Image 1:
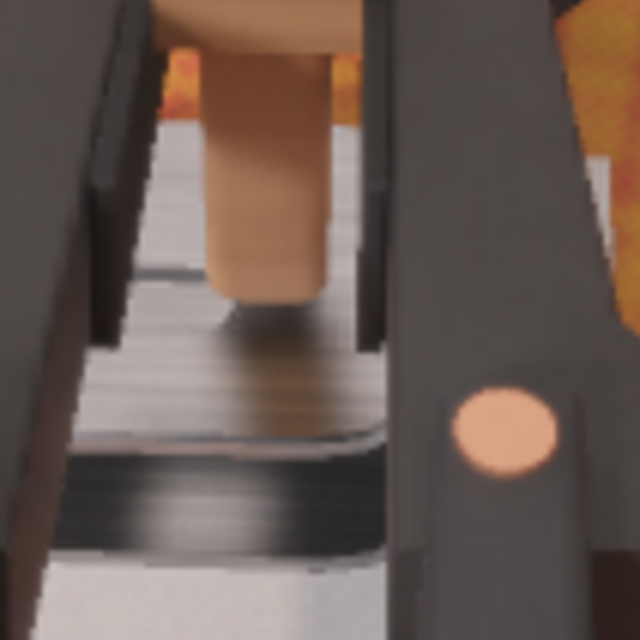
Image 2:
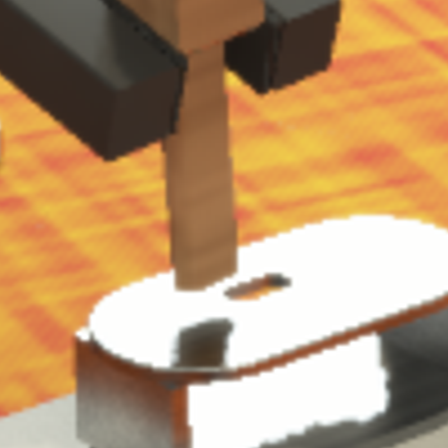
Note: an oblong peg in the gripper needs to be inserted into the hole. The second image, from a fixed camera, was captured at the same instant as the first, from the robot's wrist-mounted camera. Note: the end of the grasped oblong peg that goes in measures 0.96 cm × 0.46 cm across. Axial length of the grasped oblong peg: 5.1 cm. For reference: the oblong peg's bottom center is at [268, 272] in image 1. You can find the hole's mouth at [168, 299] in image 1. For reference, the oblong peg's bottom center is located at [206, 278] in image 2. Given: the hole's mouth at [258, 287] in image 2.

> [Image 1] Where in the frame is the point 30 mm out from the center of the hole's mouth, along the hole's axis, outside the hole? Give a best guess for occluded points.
[126, 58]

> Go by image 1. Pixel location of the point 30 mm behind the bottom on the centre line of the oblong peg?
[265, 26]

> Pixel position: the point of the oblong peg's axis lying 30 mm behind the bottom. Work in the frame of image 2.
[190, 66]

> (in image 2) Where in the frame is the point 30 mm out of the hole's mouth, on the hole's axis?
[256, 74]

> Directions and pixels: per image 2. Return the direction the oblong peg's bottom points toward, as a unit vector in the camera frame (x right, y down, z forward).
[0.00, 0.88, 0.48]

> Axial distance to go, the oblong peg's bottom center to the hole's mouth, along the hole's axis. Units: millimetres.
3.9 mm

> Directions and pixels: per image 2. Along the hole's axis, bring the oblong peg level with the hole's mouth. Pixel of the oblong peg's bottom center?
[207, 305]

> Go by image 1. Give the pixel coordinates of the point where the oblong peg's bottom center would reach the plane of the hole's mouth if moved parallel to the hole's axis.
[271, 301]

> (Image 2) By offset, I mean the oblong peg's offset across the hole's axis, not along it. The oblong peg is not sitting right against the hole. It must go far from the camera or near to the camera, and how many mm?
Far from the camera, by 5.0 mm.

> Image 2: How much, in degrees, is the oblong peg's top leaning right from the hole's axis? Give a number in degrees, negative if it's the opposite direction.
-3

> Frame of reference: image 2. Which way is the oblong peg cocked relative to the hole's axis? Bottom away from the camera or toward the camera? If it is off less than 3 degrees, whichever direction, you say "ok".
ok

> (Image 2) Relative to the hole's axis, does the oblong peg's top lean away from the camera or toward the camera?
Toward

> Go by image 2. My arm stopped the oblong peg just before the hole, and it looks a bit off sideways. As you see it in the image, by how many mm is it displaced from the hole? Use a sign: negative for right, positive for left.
+6.5 mm

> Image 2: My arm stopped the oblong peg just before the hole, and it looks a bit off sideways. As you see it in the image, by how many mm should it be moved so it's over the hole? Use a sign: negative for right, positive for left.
-6.5 mm

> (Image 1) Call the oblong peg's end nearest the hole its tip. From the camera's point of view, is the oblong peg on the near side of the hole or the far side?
The near side.

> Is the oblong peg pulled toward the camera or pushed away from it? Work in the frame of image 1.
pulled
